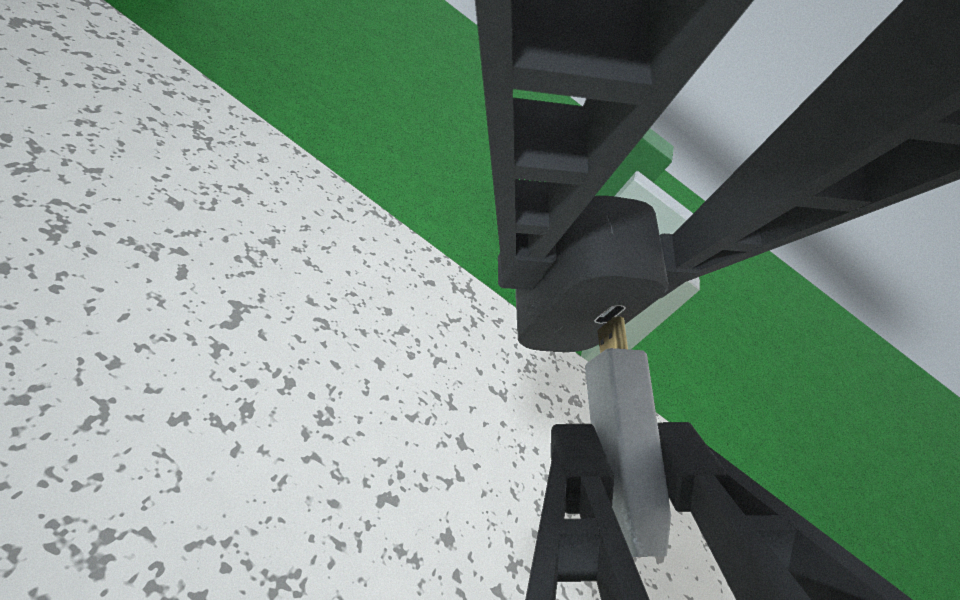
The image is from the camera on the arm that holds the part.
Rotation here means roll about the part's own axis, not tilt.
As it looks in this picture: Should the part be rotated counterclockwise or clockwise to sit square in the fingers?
counterclockwise
